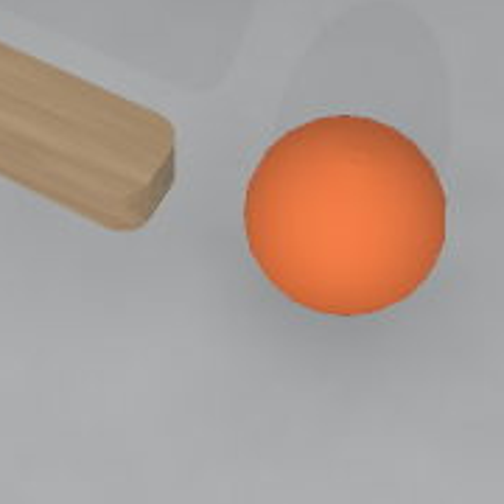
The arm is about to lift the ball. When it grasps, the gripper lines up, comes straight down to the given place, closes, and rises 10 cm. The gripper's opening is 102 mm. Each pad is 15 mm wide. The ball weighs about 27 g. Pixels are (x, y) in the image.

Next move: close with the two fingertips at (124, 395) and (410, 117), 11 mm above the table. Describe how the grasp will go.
It's held firmly, and lifts cleanly.
